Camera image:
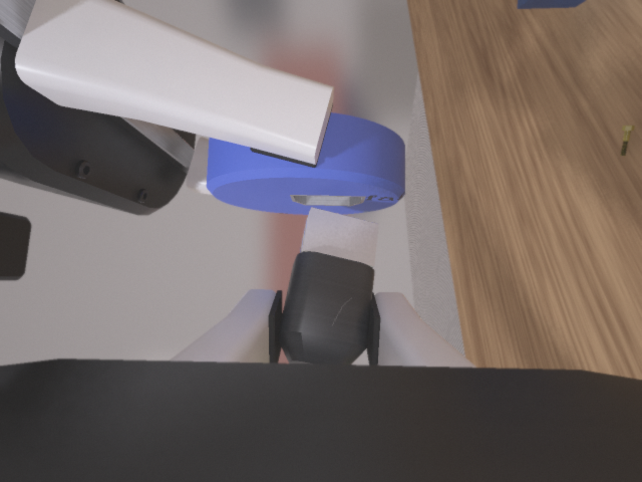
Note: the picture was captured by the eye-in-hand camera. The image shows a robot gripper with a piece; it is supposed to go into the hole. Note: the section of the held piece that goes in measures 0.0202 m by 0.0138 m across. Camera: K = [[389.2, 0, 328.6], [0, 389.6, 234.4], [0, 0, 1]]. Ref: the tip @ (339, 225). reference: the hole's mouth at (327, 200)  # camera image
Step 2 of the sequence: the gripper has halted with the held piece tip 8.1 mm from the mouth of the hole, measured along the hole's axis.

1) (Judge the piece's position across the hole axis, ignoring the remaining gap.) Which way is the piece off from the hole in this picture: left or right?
right

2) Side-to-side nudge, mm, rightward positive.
-4 mm

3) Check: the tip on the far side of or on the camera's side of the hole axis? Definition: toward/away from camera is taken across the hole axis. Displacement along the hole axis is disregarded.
Camera's side

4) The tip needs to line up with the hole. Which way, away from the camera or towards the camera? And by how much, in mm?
Away, 3 mm

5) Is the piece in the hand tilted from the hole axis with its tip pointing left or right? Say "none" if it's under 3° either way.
Right

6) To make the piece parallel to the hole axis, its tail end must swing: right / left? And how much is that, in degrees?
Right, 8°

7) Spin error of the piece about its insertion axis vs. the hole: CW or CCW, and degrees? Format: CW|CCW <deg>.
CW 10

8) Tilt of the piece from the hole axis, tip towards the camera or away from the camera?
Away

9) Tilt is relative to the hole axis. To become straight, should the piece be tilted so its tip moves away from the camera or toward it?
It should be tilted so its tip moves toward the camera.
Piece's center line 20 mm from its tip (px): (329, 287)
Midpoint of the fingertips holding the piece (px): (324, 317)
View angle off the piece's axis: 62°
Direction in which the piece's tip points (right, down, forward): [0.16, -0.88, 0.45]
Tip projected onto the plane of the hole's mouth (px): (340, 198)
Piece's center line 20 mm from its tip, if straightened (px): (338, 292)
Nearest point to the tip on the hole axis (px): (327, 226)
